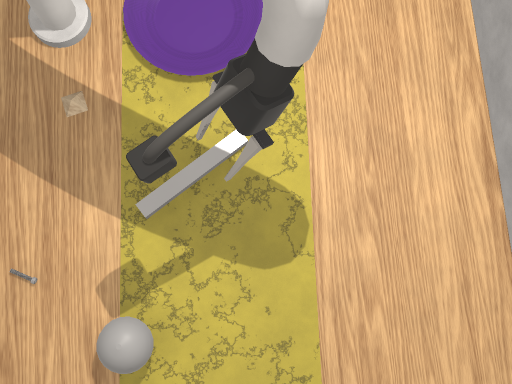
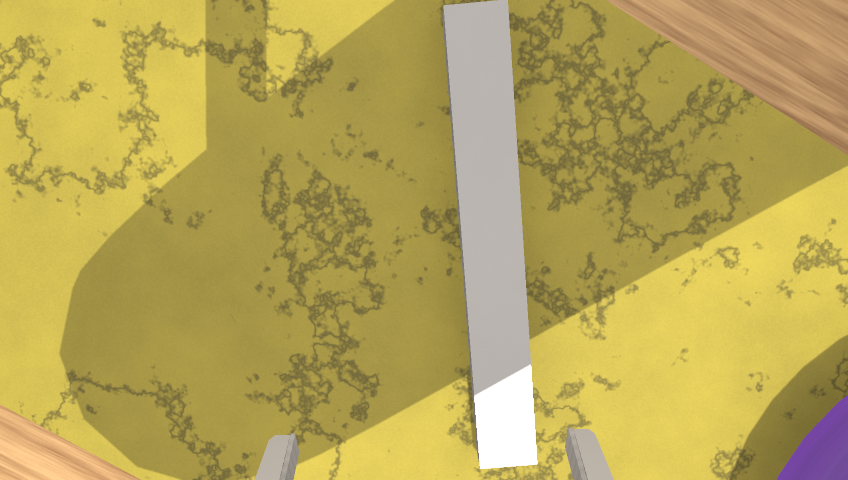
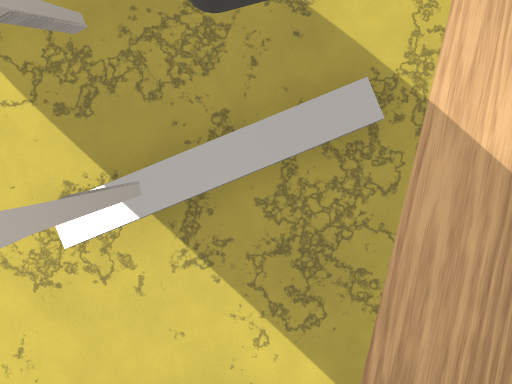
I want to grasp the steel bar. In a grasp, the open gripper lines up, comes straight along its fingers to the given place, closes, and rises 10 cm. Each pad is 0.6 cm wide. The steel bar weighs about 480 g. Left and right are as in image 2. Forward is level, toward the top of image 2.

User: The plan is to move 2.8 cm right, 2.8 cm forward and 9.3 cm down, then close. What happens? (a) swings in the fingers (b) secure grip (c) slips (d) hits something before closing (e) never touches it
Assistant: e

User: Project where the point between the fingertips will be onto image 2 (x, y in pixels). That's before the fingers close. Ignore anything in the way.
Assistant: (503, 249)

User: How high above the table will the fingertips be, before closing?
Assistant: 2.0 cm

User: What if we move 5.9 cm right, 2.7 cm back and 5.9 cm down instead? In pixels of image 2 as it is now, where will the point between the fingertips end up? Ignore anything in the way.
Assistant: (608, 429)

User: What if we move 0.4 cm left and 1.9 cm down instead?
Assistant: (416, 403)

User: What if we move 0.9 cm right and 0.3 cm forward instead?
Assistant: (471, 427)

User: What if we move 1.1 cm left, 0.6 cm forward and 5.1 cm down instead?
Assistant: (393, 339)
